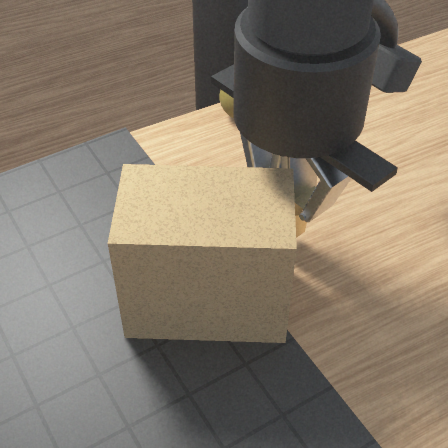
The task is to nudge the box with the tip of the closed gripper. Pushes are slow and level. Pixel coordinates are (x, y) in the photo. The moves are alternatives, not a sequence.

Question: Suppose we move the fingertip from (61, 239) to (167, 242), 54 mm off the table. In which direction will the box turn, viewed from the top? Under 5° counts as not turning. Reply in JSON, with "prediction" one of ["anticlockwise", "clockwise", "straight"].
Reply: {"prediction": "straight"}

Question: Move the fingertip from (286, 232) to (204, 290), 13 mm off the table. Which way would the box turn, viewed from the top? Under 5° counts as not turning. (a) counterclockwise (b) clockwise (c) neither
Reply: b

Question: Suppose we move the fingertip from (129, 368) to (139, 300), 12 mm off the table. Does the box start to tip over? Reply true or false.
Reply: false

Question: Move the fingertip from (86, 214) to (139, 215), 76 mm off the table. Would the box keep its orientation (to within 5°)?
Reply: Yes.

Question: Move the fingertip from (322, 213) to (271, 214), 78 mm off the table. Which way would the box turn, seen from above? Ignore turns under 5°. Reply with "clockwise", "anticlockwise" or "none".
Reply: none
